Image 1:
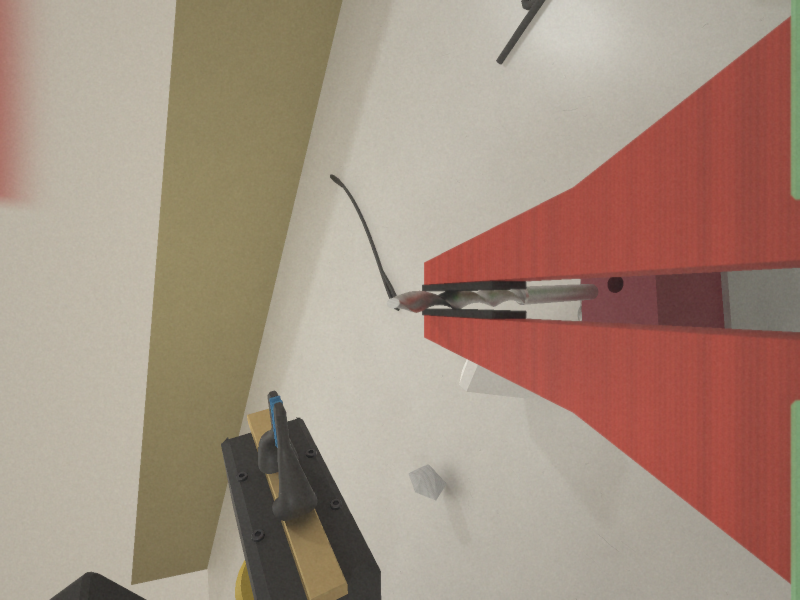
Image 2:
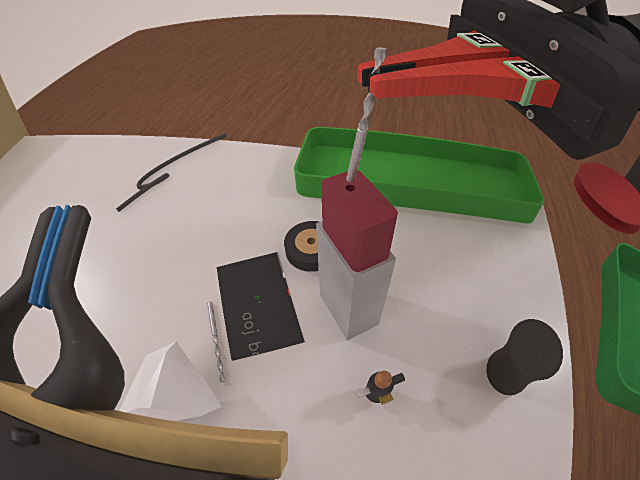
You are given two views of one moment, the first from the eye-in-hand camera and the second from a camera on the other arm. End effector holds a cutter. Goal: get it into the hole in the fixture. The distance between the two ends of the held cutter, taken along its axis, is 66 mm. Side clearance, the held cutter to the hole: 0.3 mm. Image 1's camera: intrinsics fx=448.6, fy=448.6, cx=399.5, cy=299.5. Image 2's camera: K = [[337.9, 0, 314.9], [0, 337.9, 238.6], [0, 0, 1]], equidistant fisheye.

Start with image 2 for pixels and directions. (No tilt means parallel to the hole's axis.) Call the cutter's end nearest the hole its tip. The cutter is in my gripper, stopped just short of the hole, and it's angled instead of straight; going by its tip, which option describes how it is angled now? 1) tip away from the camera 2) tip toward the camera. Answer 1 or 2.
1

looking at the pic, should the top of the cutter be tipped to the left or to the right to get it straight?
left

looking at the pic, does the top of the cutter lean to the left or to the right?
right

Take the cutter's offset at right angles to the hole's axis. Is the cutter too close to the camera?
Yes.

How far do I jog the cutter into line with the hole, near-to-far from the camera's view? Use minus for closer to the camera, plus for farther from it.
+3.1 mm

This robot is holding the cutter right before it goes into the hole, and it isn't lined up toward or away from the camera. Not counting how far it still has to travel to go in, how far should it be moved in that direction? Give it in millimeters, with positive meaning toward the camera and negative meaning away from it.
-3.1 mm
